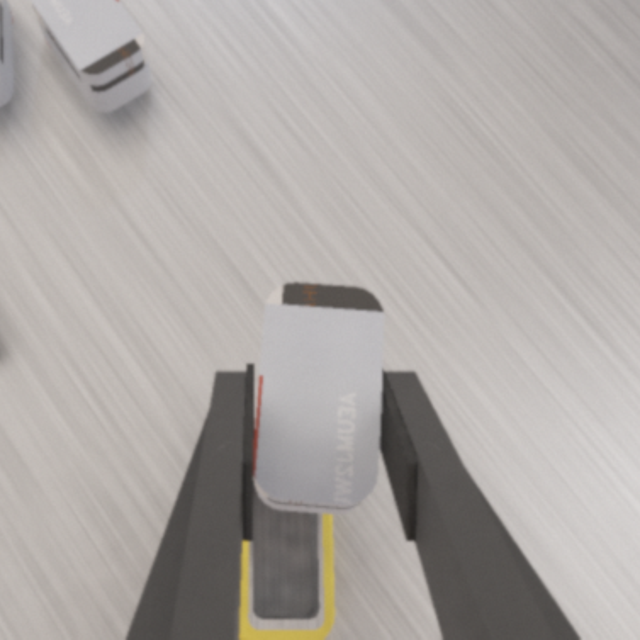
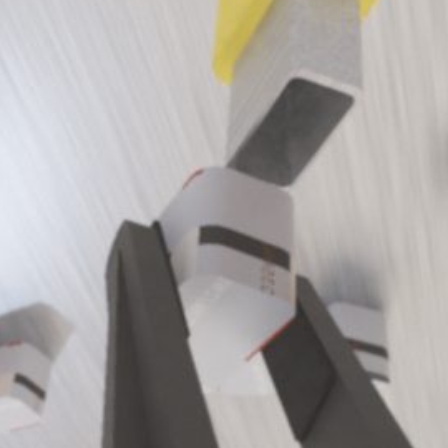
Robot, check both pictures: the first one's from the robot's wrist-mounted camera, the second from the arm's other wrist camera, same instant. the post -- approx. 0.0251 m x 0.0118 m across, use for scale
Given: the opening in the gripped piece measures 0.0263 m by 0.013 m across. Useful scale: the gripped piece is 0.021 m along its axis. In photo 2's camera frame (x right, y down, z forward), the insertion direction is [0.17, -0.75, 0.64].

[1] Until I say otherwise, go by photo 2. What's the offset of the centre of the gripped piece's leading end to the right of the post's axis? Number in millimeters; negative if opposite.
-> -12

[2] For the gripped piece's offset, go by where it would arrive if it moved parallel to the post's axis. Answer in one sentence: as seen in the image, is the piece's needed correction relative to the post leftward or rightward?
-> Its needed correction is rightward.
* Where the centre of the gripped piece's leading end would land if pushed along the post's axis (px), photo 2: [210, 202]
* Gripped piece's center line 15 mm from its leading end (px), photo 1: [318, 396]
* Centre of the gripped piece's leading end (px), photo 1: [314, 412]
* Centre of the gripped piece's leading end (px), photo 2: [207, 232]
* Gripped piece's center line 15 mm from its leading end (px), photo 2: [202, 307]

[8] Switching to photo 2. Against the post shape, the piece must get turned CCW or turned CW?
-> CCW

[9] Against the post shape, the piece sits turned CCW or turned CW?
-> CW
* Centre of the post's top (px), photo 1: [285, 543]
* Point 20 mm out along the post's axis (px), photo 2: [288, 235]
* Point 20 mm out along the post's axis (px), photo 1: [290, 538]
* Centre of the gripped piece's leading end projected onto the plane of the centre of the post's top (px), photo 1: [312, 418]

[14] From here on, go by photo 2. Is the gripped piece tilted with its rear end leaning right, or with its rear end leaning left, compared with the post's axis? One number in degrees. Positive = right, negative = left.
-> 1

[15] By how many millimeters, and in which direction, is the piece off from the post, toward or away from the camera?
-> 16 mm away from the camera

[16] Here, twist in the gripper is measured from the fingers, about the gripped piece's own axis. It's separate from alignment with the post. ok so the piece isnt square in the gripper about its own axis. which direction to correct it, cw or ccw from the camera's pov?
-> ccw
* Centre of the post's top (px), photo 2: [290, 135]
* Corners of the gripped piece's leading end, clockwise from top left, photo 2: [204, 157], [306, 196], [210, 295], [120, 263]
